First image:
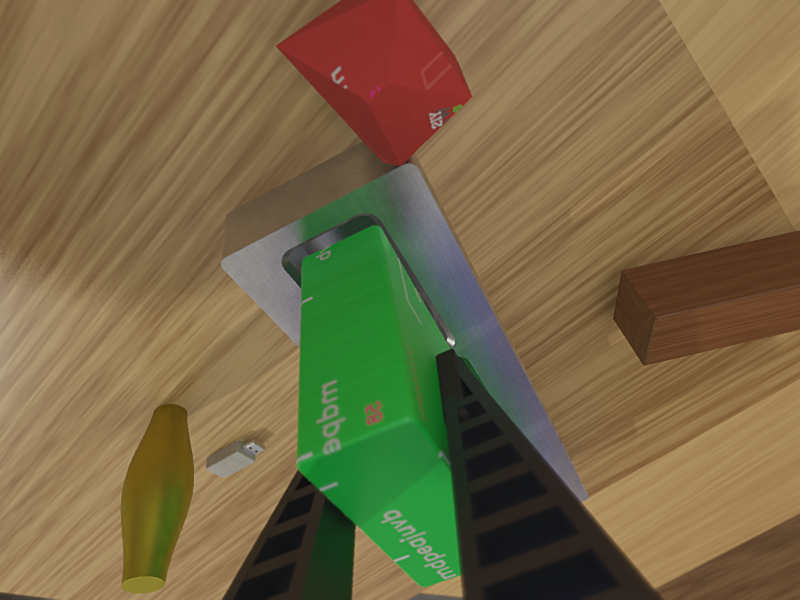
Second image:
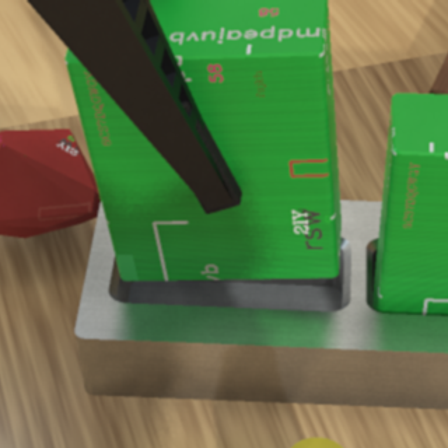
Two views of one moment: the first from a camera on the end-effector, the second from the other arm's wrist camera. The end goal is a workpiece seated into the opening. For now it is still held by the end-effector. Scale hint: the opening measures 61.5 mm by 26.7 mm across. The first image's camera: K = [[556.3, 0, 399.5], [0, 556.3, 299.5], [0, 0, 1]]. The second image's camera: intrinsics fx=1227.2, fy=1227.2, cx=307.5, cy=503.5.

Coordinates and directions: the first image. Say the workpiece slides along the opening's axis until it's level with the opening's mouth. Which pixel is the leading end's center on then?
[382, 303]
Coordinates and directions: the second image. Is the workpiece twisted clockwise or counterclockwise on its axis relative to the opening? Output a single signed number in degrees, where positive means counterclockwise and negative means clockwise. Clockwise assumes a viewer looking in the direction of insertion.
-1.4
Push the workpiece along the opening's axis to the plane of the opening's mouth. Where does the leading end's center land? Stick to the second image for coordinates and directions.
[232, 263]
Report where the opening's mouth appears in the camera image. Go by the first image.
[376, 306]
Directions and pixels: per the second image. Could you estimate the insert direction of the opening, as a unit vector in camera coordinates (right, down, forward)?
[-0.03, 0.60, 0.80]
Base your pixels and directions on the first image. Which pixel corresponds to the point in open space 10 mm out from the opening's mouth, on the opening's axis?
[381, 329]
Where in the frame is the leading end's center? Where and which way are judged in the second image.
[232, 250]
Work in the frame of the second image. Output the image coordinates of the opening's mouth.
[232, 268]
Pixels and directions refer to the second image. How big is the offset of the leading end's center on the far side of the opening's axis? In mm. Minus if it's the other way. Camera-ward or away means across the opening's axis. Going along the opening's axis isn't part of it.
2.1
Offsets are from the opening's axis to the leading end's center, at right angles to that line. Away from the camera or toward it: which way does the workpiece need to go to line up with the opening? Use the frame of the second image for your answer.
toward
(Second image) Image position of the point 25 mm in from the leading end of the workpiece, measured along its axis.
[221, 176]
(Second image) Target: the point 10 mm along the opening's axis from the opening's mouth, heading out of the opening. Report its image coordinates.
[231, 240]
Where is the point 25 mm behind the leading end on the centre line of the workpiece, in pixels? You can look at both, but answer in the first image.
[394, 372]
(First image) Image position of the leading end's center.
[385, 314]
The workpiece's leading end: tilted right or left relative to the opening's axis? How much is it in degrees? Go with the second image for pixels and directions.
5.5° right
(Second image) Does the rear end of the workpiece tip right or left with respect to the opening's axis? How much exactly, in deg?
5.5° left
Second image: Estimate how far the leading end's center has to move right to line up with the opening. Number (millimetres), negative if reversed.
-0.2
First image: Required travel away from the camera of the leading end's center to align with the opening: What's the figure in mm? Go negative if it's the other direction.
0.6
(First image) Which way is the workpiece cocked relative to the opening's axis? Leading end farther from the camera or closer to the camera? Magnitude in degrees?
5.2° farther
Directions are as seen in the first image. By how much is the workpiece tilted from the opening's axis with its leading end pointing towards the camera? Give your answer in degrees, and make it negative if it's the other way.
-5.2
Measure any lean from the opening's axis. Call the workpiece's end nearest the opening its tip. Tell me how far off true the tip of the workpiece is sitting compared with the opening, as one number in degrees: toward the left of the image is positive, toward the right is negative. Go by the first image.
-2.0°
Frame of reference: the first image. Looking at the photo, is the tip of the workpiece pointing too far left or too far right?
It's pointing too far right.
